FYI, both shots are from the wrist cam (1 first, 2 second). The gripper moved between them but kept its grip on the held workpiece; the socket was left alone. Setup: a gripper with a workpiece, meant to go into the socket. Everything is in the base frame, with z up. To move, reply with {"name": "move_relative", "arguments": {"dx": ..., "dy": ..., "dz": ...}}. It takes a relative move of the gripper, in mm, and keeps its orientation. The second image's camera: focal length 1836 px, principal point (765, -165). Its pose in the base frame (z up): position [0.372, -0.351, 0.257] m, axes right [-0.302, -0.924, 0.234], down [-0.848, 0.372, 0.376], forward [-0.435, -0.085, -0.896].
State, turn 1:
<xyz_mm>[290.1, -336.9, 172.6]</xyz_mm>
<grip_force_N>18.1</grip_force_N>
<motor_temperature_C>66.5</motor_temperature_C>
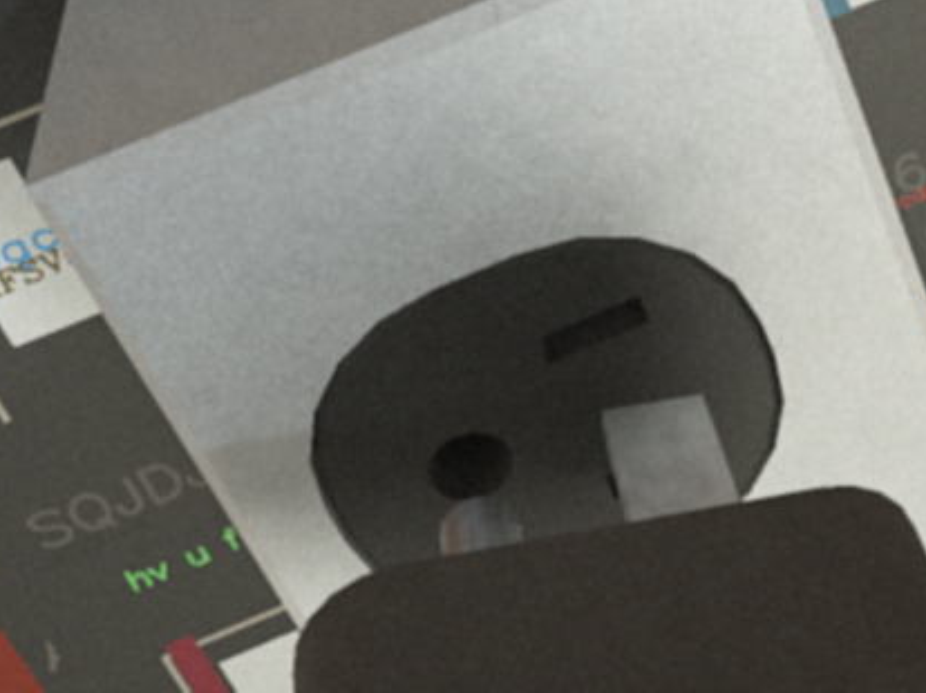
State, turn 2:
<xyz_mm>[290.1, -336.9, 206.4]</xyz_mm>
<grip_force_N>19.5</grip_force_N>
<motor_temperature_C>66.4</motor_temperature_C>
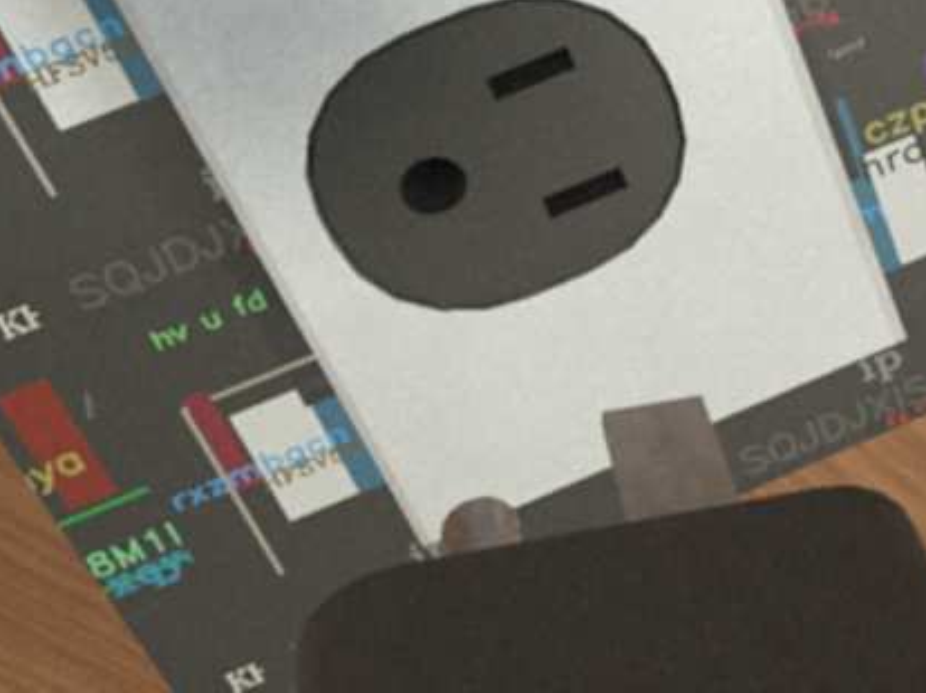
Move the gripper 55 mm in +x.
{"name": "move_relative", "arguments": {"dx": 55.0, "dy": 0.0, "dz": 0.0}}
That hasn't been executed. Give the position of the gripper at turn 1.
[290.1, -336.9, 172.6]
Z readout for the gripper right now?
206.4 mm
